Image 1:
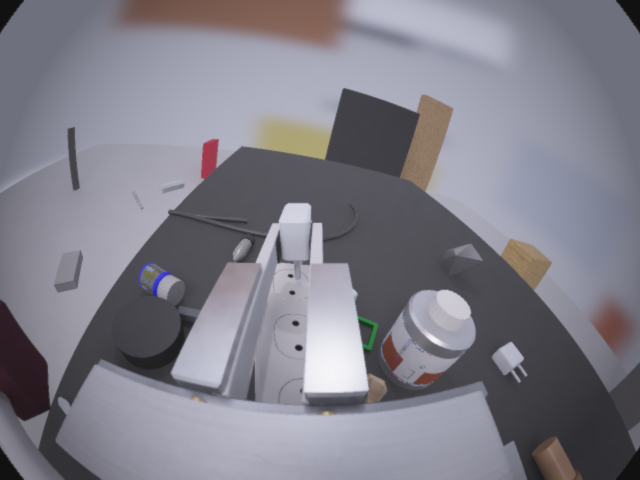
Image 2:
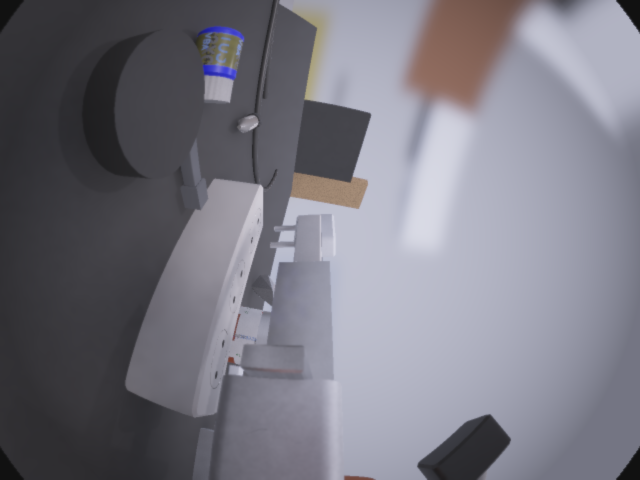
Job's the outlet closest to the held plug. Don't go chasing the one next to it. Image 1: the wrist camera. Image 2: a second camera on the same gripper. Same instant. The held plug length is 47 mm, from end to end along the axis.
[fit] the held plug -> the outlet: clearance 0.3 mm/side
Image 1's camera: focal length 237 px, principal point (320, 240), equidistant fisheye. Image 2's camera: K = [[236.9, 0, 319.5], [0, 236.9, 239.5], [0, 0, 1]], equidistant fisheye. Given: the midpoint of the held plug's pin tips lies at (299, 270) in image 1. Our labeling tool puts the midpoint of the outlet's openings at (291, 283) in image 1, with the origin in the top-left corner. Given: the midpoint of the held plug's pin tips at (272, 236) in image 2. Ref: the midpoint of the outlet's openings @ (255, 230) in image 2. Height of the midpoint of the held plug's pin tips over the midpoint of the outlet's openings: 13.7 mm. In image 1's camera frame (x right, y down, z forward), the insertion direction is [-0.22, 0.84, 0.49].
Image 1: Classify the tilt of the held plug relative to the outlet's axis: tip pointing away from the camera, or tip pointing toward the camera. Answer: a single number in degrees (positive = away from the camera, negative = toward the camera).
-2
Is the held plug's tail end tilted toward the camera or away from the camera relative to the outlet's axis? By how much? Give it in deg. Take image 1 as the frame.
away, 2°
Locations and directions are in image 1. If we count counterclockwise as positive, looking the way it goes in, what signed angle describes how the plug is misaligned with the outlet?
-10°
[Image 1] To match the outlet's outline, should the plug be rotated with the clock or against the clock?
against
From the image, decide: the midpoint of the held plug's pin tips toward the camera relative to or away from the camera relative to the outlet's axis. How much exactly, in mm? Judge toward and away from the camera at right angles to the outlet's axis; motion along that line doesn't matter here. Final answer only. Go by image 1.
away, 1 mm
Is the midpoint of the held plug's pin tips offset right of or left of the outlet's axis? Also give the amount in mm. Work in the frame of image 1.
right, 3 mm
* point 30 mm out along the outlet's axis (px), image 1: (298, 252)
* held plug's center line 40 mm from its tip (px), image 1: (296, 220)
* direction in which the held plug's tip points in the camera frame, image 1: [0.00, 0.89, 0.46]
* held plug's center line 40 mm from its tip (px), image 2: (325, 234)
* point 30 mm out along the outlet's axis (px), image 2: (294, 237)
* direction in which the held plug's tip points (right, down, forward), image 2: [-1.00, 0.03, 0.03]
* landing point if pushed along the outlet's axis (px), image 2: (255, 233)
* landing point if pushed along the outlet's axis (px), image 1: (295, 284)
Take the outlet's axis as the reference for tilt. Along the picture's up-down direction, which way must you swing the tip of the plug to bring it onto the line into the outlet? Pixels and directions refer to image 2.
Upward
